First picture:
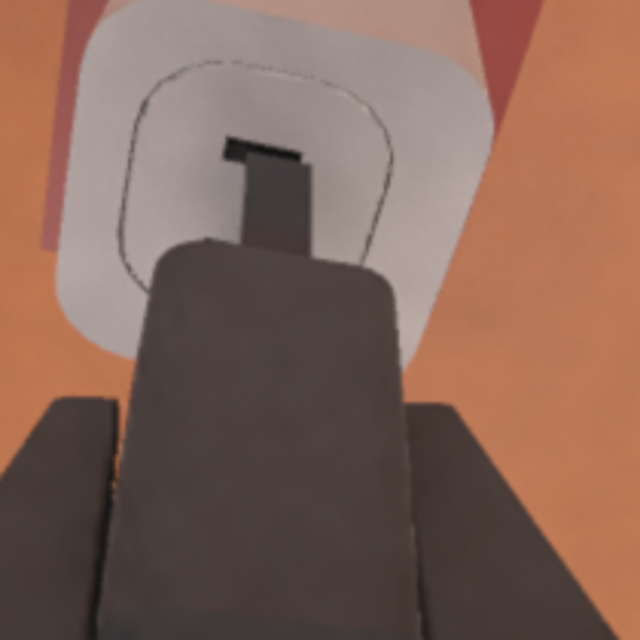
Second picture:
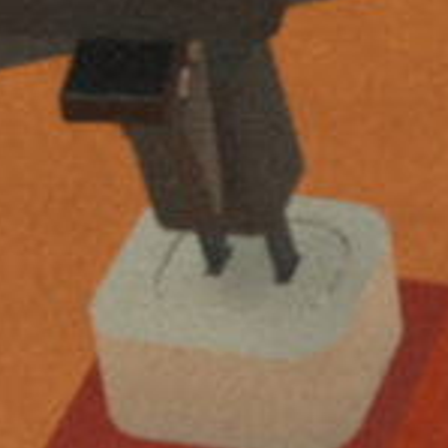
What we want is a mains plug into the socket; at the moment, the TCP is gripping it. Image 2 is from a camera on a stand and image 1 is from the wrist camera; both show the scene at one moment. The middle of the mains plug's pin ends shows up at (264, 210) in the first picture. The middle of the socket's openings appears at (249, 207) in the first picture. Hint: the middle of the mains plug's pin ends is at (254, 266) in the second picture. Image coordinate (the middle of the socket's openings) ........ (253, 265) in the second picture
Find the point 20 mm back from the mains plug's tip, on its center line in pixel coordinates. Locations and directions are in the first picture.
(257, 361)
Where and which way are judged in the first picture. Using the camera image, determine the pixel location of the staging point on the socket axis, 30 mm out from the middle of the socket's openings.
(212, 423)
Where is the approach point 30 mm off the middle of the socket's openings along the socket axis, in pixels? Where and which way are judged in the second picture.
(232, 132)
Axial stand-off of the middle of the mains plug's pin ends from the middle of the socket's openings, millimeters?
1 mm
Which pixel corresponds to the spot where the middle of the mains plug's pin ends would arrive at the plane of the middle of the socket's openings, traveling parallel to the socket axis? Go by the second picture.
(254, 271)
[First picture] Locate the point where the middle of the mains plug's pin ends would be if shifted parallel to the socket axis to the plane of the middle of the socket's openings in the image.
(265, 204)
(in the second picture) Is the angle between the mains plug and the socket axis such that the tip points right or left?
Right
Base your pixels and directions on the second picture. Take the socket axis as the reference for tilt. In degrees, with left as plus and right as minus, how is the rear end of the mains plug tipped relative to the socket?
+6°
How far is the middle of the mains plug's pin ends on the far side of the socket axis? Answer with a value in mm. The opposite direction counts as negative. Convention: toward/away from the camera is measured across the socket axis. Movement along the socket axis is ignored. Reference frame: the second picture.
-2
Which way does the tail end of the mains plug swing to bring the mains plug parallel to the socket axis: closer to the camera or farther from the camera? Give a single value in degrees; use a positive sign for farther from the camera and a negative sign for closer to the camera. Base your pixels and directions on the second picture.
2
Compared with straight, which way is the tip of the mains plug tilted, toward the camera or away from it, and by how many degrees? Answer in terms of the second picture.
Away from the camera, 2°
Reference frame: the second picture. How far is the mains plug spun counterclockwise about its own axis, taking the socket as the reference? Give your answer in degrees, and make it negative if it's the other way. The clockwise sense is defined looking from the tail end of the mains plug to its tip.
-1
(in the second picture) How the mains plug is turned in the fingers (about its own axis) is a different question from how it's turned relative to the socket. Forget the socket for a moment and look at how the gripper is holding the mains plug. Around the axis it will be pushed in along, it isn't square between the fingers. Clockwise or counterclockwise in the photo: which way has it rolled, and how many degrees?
clockwise, 9 degrees
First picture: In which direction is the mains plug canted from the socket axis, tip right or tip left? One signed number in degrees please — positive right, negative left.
-4
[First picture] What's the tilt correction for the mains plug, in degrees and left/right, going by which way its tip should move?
4° right
